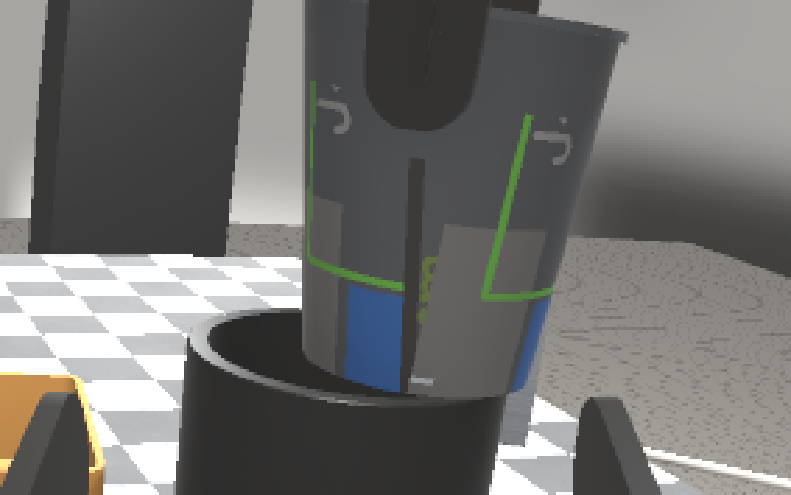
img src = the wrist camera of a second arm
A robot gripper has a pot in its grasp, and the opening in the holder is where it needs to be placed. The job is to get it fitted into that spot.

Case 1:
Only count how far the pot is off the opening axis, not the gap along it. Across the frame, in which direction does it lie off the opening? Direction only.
right
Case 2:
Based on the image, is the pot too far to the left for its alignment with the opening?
No
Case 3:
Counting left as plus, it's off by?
-15.2 mm
